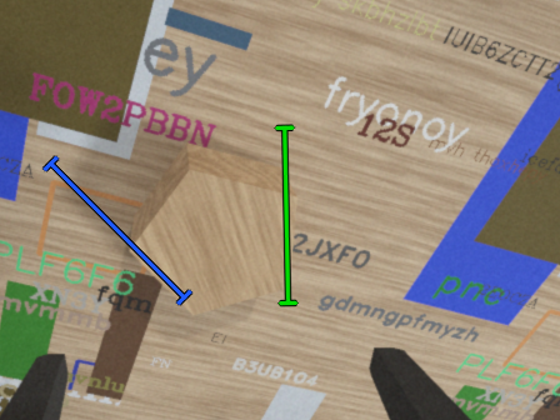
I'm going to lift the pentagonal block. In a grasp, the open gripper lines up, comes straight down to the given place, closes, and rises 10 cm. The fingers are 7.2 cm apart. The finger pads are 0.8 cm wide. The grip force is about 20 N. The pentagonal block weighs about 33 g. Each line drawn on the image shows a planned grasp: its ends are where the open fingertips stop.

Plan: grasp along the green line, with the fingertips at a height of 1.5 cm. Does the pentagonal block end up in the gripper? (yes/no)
yes
